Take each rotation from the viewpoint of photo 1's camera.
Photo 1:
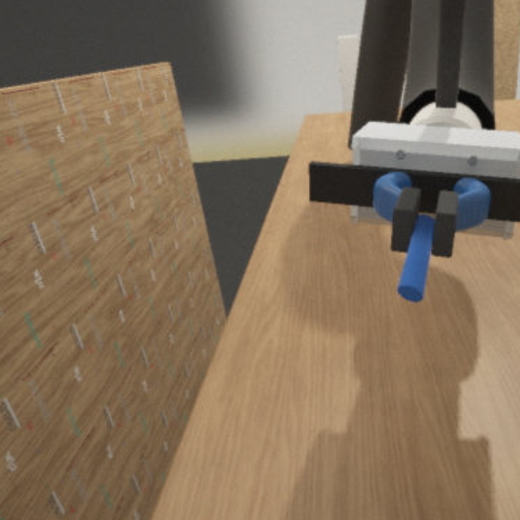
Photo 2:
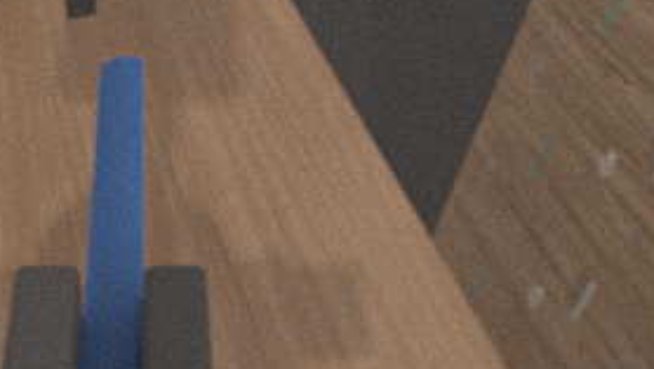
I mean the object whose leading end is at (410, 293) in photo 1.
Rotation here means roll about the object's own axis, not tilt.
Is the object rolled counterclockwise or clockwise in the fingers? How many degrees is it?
Clockwise, 19°
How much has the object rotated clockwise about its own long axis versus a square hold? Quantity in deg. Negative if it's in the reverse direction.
19
